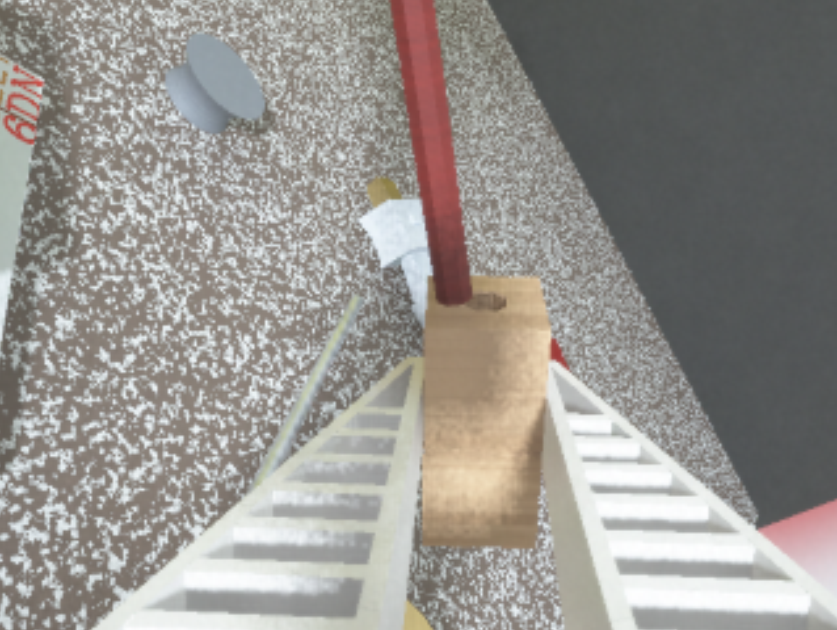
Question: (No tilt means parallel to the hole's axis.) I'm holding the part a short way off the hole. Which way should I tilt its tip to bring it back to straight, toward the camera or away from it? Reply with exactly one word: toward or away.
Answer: toward
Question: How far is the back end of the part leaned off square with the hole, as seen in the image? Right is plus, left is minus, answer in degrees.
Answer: -8°
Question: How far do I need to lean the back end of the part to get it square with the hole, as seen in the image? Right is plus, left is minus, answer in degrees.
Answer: 8°
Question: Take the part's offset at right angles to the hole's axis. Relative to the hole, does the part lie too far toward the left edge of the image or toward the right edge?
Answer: It lies too far toward the left edge.
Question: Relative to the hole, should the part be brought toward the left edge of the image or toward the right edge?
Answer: It should be brought toward the right edge.
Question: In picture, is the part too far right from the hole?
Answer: No
